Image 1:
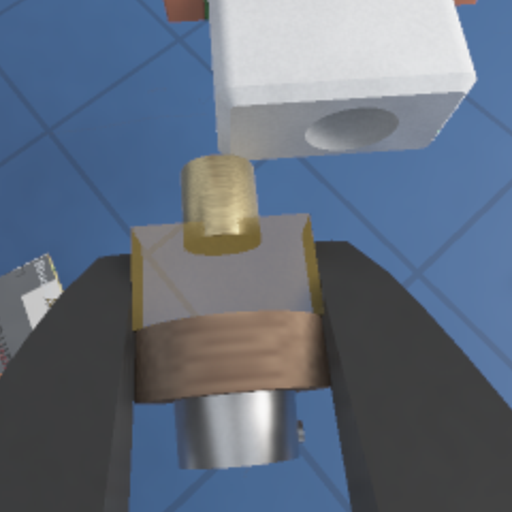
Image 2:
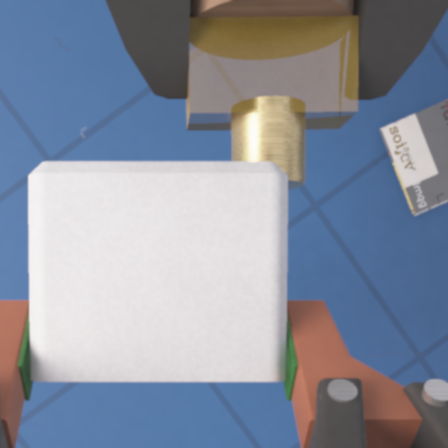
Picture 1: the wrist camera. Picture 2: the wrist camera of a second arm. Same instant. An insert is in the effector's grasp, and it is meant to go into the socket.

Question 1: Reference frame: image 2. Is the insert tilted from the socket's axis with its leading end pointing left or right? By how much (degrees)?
0.6 deg right
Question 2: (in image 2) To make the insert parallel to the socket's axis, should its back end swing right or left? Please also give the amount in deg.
0.6 deg right
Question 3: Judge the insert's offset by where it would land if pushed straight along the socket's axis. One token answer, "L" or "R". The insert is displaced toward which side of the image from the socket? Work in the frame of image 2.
R
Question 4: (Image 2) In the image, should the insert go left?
Yes
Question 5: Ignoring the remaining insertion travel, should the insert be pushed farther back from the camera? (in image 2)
No.
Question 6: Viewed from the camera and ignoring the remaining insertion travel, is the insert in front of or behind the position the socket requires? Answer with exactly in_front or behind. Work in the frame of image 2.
behind
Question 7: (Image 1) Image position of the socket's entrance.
[351, 130]
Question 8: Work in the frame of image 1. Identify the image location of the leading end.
[216, 169]
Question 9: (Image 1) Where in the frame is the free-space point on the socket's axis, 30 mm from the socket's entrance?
[380, 289]
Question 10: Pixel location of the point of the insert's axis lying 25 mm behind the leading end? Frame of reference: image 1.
[226, 288]
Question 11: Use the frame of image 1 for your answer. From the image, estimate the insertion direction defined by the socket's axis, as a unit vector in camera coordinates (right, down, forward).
[-0.07, -0.90, 0.43]
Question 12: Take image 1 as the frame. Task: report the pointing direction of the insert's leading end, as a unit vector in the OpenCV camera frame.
[-0.08, -0.90, 0.43]
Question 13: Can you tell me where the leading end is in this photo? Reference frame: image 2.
[268, 185]
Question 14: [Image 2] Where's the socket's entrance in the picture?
[144, 174]
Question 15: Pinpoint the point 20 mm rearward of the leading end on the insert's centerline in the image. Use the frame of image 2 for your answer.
[268, 90]
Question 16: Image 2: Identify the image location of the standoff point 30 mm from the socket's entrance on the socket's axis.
[144, 15]
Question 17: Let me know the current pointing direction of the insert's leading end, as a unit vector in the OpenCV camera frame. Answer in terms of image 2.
[0.01, 1.00, 0.05]
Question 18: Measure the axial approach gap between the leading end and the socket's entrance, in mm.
0.2
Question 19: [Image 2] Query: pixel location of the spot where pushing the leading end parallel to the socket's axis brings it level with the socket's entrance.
[268, 187]
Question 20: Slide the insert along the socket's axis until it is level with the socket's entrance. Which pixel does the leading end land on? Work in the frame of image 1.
[216, 168]
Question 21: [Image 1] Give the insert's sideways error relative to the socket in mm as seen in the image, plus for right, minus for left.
-27.5 mm
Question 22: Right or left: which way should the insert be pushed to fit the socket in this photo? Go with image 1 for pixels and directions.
It should be pushed to the right.
